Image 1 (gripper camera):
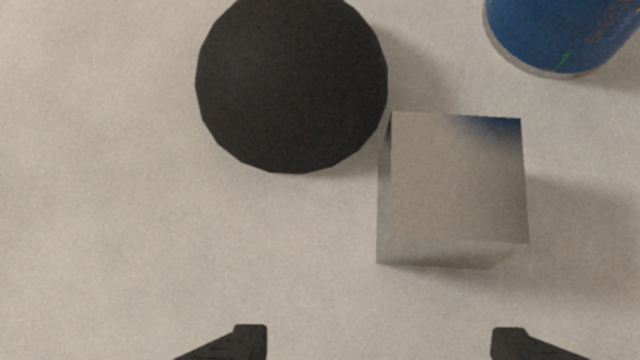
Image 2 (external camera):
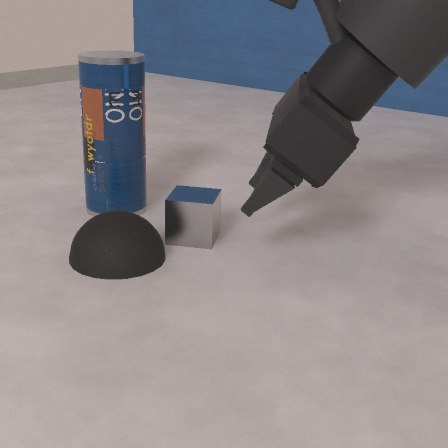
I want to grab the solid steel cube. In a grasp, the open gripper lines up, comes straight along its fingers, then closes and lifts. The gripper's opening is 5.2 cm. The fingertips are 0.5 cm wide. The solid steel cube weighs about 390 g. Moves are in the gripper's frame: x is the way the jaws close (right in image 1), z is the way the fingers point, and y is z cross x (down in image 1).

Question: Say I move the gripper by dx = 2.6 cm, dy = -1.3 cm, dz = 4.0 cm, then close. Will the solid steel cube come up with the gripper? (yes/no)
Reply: yes

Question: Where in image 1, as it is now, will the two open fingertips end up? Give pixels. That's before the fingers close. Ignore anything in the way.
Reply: [368, 228] and [542, 230]
